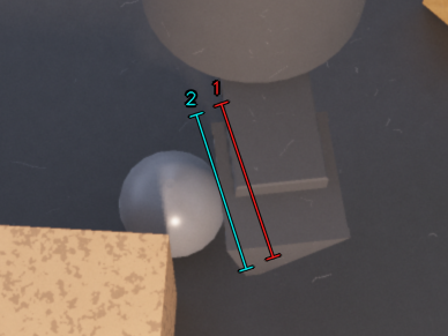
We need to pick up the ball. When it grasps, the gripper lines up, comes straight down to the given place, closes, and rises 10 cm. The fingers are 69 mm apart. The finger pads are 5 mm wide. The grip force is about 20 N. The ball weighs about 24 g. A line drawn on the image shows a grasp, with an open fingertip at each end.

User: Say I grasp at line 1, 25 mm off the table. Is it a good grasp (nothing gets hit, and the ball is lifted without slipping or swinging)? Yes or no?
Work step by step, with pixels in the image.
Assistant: Open fingertips: (221, 104) and (273, 257)
Way in: clear.
Between the pads: nothing. They close 8 mm to the side of it.
Answer: No
